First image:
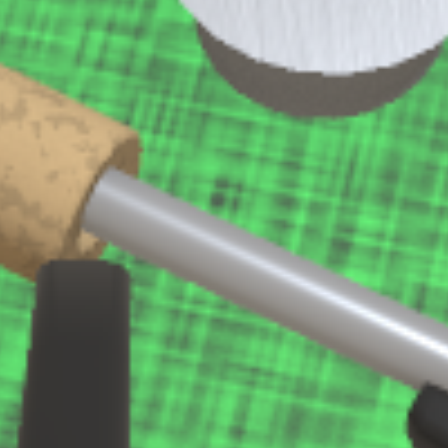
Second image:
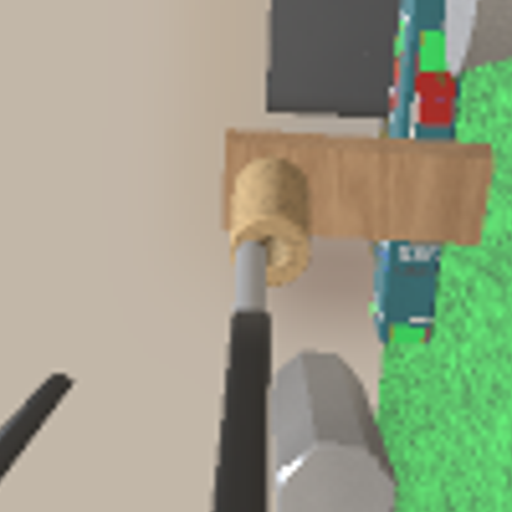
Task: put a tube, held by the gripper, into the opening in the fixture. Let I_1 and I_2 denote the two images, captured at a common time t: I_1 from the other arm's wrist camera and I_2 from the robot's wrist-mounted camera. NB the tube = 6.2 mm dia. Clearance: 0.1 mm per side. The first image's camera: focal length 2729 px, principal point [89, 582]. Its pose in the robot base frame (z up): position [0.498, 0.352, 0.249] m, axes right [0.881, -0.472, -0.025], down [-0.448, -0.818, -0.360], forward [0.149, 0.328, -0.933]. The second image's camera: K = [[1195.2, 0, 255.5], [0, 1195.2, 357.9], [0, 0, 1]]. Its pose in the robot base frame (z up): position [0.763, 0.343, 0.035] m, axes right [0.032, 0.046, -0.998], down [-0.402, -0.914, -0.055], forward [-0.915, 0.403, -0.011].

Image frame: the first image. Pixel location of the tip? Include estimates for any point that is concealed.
[98, 199]
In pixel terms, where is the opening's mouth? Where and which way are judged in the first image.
[99, 214]
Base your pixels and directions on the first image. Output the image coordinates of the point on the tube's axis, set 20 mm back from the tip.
[298, 295]
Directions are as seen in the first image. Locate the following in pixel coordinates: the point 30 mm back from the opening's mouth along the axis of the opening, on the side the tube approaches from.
[393, 362]
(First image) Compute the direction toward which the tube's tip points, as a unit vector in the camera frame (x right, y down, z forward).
[-0.88, -0.44, 0.18]
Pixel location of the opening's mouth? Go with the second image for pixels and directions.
[270, 253]
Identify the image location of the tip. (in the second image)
[251, 254]
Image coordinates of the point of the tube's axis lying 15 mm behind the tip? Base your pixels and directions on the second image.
[250, 291]
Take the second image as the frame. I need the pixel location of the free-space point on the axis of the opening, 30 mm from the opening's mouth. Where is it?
[268, 335]
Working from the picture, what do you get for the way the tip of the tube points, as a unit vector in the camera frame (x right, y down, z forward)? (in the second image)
[0.00, -0.54, 0.84]
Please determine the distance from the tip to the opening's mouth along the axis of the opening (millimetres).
0
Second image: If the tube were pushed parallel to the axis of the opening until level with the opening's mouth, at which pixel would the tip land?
[251, 254]
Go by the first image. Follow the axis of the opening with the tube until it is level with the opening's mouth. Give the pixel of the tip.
[95, 198]
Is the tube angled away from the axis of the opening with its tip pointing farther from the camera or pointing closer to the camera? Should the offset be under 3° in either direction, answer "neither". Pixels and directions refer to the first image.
neither
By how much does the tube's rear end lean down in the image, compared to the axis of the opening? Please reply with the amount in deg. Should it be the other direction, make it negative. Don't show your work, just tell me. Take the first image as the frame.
-1
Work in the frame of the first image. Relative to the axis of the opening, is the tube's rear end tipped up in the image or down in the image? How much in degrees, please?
1° up
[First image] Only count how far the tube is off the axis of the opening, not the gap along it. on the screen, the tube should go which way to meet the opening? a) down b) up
a
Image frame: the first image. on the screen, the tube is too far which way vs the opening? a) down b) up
b
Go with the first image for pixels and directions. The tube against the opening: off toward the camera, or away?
toward the camera
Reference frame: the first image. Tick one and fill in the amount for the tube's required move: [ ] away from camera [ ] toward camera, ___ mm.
Away from camera, 4 mm
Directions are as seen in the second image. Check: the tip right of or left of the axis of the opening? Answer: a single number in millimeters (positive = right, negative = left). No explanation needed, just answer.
-4
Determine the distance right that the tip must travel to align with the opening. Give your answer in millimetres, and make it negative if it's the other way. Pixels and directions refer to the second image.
+4
